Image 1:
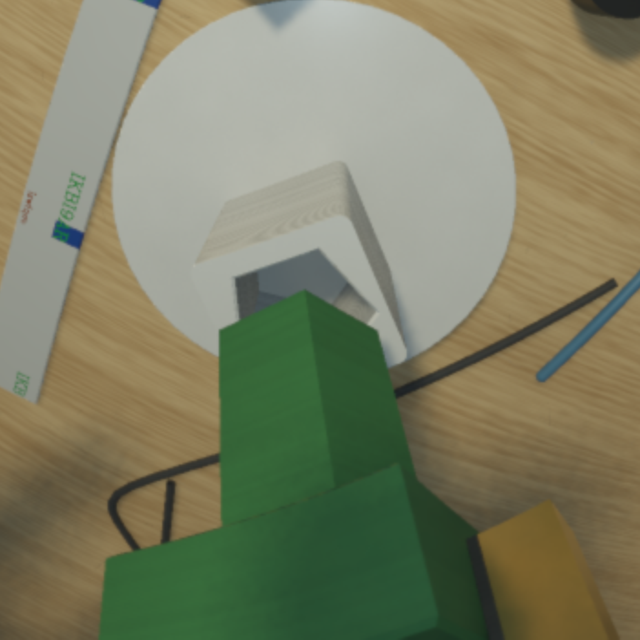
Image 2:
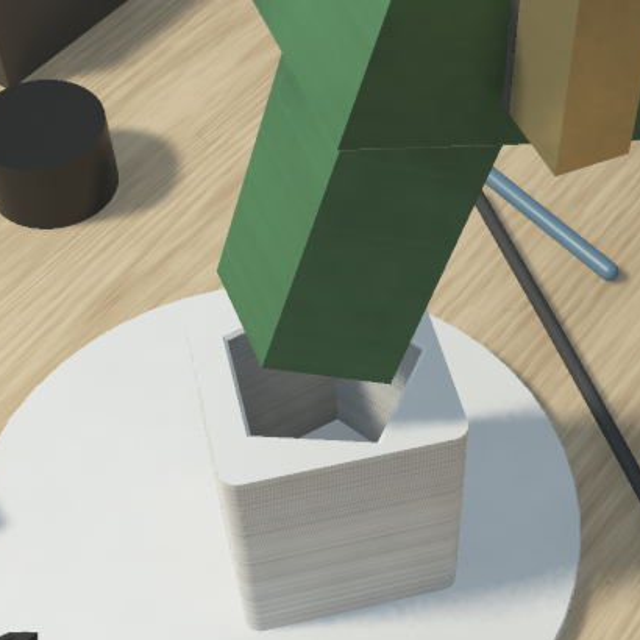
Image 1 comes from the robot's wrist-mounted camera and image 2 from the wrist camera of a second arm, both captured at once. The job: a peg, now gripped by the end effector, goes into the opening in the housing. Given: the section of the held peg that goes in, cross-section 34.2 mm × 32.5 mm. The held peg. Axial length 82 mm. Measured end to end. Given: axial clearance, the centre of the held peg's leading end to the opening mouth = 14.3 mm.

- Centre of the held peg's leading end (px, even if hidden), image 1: [297, 345]
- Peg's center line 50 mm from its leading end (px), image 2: [414, 65]
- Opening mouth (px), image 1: [299, 317]
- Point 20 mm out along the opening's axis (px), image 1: [295, 358]
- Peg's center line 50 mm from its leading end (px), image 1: [323, 540]
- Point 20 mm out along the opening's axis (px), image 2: [317, 291]
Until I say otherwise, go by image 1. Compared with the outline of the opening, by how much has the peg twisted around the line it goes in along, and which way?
Anticlockwise, 9°.
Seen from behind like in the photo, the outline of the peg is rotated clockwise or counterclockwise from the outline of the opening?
counterclockwise
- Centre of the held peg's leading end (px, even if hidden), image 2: [318, 313]
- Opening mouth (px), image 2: [321, 367]
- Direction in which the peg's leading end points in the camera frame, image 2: [-0.31, 0.63, 0.71]
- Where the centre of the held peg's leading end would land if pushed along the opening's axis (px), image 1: [300, 317]
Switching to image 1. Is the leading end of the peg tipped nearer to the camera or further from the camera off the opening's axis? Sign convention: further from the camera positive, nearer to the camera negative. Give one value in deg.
-16
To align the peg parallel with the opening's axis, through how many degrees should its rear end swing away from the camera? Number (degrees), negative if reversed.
-16
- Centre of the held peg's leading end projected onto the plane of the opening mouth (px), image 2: [322, 367]
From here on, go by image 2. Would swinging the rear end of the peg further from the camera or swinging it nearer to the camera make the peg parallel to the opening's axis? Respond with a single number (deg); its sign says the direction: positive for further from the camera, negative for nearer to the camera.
-4
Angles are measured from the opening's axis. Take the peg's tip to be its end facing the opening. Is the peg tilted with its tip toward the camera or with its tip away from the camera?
It's tilted 4° with its tip toward the camera.
